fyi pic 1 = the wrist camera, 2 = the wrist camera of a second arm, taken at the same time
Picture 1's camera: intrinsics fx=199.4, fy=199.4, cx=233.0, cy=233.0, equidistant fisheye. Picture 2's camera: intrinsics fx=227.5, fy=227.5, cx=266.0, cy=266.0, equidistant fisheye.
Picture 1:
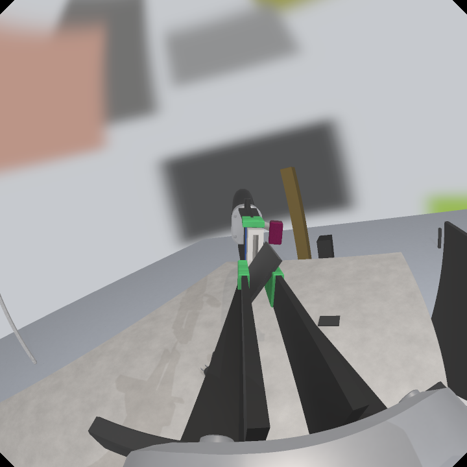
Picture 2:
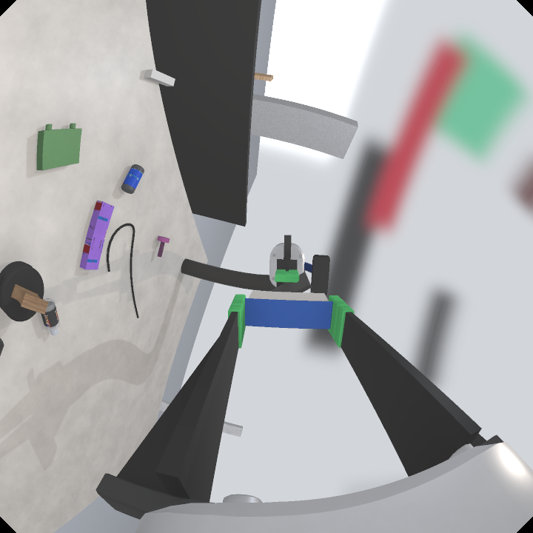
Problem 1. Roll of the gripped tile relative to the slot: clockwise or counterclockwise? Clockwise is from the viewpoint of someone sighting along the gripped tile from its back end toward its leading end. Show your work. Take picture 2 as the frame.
Across its leading end, its midline runs from (268, 309) to (311, 285)
Matched to the slot, that would run from (264, 296) to (313, 298)
So it's rolled about 32° clockwise
Final answer: Clockwise
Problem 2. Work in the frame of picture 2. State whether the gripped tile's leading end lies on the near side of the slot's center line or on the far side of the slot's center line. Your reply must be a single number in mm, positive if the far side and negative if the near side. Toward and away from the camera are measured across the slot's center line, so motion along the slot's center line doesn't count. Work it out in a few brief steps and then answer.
Picture 2: leading end at (289, 297), slot at (288, 302)
Picture 1: leading end at (254, 260), slot at (255, 256)
Let g be the gap along the axis, d the offset away from picture 2's camera, and s the offset to the right in picture 2
s ≈ 1.1 mm
In picture 2 it looks 3.5 mm out along the axis: 0.31 g - 0.95 d + 0.01 s = 3.5
In picture 1 it looks -1.6 mm across the axis (right is positive): -0.92 d + 0.4 s = -1.6
Solving: g = 18.1 mm, d = 2.2 mm
Final answer: +2.2
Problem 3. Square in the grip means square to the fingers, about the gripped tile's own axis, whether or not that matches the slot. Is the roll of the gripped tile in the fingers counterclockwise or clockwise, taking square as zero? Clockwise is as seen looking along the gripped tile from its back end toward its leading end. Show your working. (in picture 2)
Across its leading end, its midline runs from (268, 309) to (311, 285)
Square in the fingers, that would run from (264, 296) to (313, 298)
So it's rolled about 32° clockwise
Final answer: Clockwise
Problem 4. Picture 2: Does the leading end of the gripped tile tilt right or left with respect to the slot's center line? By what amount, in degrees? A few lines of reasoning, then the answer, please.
Leading end at (289, 297)
50 mm back along its center line: (289, 283)
If it were straight, that would be at (289, 283)
The difference has a component of 0.0 px left
At about 1.0 px/mm, that's 0.0 / 1.0 = 0.0 mm
Its back end leans asin(0.0 / 50) = 0° that way
Final answer: 0°
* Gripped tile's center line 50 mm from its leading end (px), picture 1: (261, 282)
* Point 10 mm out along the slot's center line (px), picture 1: (256, 259)
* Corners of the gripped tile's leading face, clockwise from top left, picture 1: (265, 241), (268, 242), (243, 278), (241, 276)
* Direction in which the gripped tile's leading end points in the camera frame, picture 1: [0.02, -0.15, 0.99]
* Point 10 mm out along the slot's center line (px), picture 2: (288, 298)
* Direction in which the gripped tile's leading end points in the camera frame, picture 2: [-0.09, 0.16, -0.98]
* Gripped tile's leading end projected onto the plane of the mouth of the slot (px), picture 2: (289, 305)
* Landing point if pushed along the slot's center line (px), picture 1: (253, 254)
